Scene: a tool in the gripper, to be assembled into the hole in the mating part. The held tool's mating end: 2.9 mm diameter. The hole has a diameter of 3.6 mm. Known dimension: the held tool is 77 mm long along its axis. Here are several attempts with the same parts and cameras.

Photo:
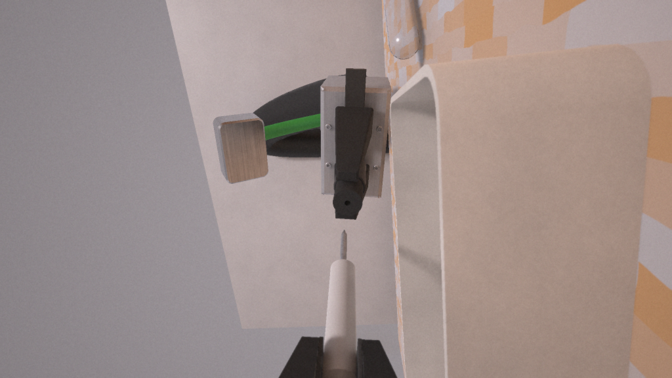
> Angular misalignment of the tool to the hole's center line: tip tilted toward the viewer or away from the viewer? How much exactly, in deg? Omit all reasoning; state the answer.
0.2 degrees toward

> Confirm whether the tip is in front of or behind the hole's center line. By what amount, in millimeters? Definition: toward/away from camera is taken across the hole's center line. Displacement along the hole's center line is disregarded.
0.3 mm in front
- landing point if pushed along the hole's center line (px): [347, 202]
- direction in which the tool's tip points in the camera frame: [0.04, -0.47, 0.88]

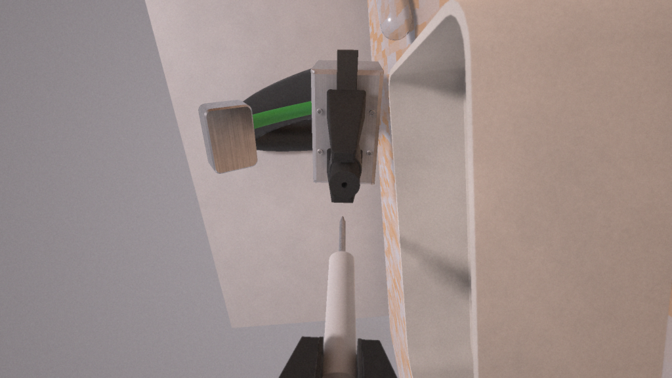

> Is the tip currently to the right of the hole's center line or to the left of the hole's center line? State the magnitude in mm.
0.3 mm left

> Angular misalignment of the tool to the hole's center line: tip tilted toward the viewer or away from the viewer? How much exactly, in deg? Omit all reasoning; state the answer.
7.3 degrees toward

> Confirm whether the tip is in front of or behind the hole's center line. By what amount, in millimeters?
3.2 mm behind
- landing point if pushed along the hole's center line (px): [343, 190]
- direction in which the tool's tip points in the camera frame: [0.03, -0.58, 0.81]

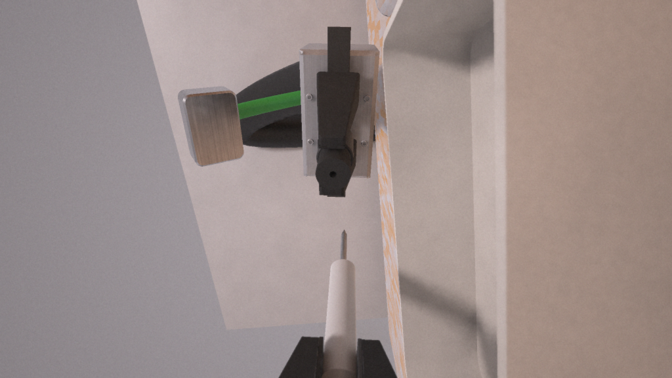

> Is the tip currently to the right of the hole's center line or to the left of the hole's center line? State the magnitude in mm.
7.4 mm right

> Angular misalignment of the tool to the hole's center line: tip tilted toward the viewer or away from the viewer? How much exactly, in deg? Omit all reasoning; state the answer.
0.0 degrees

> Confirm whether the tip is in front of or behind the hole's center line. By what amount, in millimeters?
26.5 mm behind
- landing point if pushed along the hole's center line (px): [344, 220]
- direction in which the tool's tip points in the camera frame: [0.04, -0.47, 0.88]

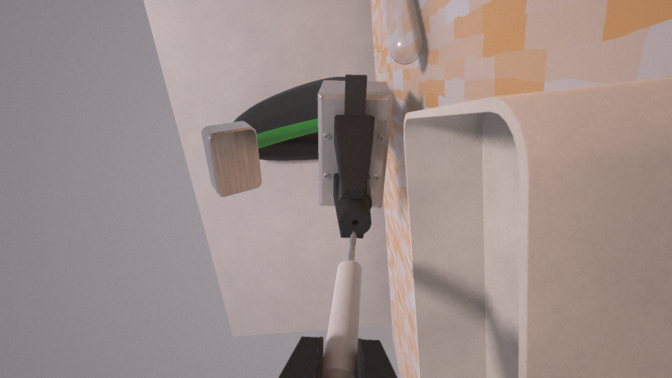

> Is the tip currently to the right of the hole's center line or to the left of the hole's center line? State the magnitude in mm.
0.7 mm left

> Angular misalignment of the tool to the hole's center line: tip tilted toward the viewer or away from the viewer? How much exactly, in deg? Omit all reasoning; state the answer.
0.6 degrees away

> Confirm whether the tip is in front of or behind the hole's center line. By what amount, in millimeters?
2.6 mm in front
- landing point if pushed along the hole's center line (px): [353, 218]
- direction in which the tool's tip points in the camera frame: [0.11, -0.46, 0.88]

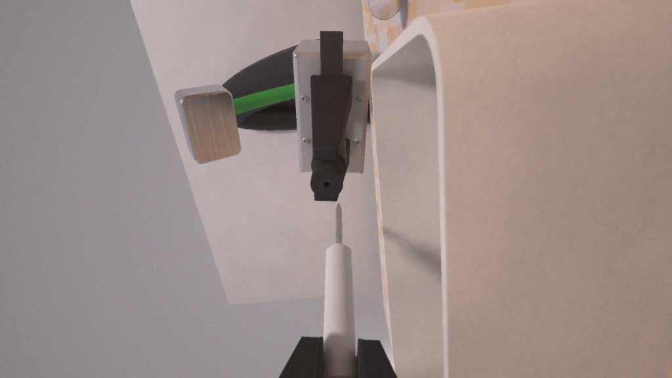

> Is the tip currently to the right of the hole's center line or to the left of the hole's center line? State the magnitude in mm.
6.7 mm right

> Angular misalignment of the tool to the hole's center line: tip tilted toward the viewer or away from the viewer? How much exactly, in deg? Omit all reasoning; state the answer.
9.5 degrees toward

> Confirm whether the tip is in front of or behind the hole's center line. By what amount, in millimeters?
1.9 mm in front
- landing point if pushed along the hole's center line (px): [339, 182]
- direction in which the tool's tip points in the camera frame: [0.00, -0.68, 0.73]

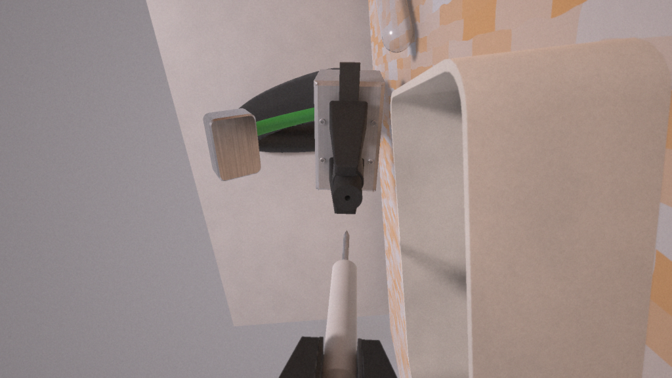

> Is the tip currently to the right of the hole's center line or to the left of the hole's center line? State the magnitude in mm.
0.0 mm

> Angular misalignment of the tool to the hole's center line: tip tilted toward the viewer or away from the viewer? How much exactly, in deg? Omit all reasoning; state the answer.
1.0 degrees away

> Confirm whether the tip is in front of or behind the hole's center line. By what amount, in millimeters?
2.3 mm behind
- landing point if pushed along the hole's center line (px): [347, 201]
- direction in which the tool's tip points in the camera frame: [0.06, -0.47, 0.88]

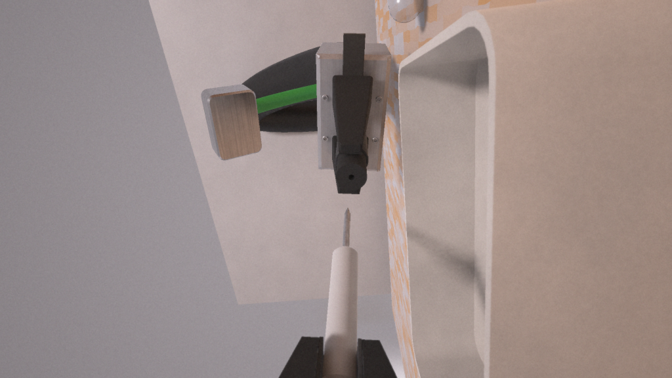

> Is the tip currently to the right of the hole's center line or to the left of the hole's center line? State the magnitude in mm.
1.5 mm left

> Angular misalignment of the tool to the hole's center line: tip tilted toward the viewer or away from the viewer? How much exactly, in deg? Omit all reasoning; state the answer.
7.9 degrees toward

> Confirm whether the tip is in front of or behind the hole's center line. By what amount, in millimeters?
0.3 mm behind
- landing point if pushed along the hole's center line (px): [348, 177]
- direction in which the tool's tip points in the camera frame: [0.06, -0.65, 0.76]
